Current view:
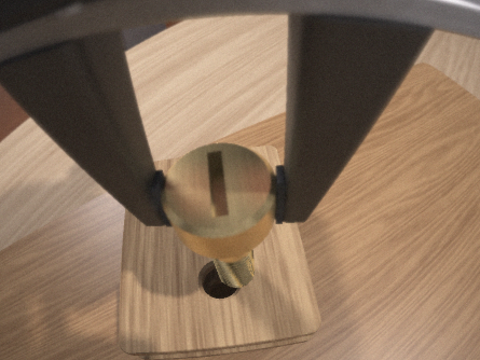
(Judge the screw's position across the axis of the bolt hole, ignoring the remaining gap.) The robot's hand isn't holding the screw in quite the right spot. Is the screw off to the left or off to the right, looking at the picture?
It's off to the right.
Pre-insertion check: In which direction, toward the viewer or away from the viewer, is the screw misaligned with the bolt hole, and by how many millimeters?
Away from the viewer, 1 mm
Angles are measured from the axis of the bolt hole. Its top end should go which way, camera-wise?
Away from the camera.
